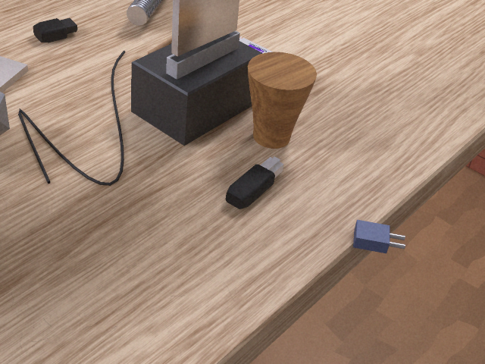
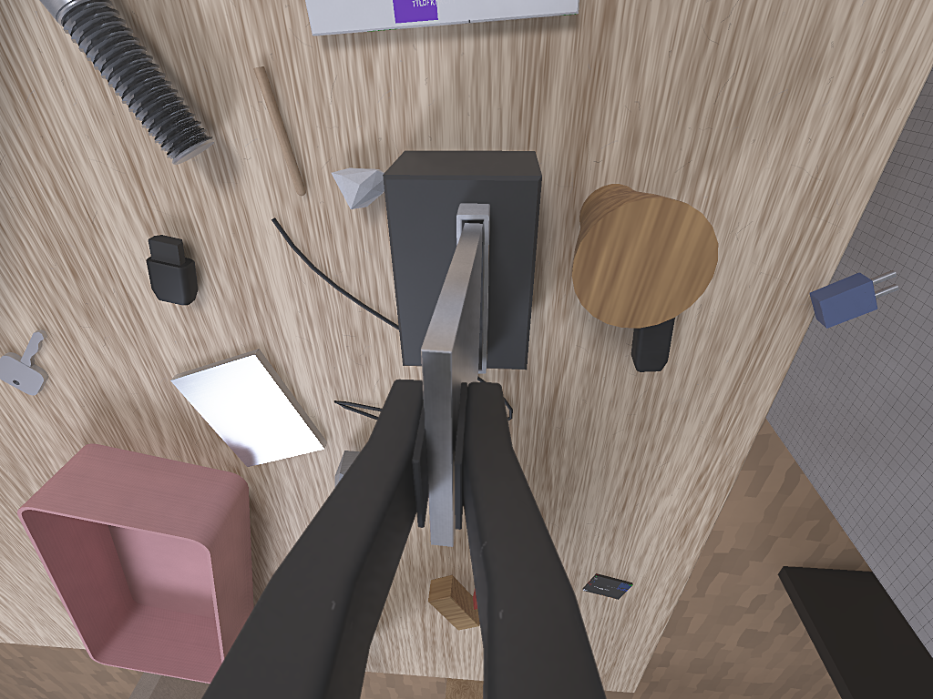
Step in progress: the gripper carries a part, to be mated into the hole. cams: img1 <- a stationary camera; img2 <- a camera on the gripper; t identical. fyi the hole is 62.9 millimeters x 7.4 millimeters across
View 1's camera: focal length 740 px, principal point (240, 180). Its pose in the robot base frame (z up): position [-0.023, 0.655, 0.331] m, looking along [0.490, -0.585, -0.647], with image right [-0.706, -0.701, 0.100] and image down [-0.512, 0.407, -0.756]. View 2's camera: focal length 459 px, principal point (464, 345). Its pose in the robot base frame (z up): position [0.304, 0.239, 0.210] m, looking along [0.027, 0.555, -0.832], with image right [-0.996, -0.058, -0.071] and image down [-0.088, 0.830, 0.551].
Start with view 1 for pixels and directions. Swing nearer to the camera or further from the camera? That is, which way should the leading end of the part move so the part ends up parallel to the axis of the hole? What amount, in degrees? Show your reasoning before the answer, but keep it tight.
If it were straight, the part would be seen about 60° from end-on
It's seen about 62° from end-on
Its back end leans 62 - 60 = 2° further from the camera, so its leading end points nearer to the camera
Answer: Further, 2 deg
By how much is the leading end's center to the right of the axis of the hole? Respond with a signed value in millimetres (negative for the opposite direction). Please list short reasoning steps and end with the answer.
Leading end at (205, 41), hole at (204, 44)
Gap along the axis ≈ 2.6 mm
Pushed straight in, it lands at (205, 44)
Its miss has a component of 0.3 px to the right
Scale that way ≈ 1.39 px/mm
Offset = 0.3 / 1.39 = 0.2 mm
Answer: 0.2
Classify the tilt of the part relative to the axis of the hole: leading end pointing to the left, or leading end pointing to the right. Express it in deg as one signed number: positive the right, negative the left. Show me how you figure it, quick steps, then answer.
Leading end at (205, 41)
20 mm back along its center line: (206, 15)
If it were straight, that would be at (207, 16)
The difference has a component of 0.5 px to the left
At about 1.43 px/mm, that's 0.5 / 1.43 = 0.3 mm
Its back end leans asin(0.3 / 20) = 1° that way, so its leading end points to the right
Answer: 1
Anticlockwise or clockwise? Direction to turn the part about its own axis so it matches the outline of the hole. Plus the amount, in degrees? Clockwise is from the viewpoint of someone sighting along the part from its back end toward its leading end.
Anticlockwise, 1 deg
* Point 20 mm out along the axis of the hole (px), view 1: (206, 19)
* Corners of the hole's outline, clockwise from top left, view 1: (170, 57), (229, 29), (237, 32), (177, 61)
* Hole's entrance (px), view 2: (472, 302)
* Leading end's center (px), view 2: (472, 304)
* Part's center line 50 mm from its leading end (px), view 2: (455, 387)
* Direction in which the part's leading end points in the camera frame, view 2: [0.11, -0.53, 0.84]
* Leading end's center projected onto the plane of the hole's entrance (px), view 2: (472, 301)
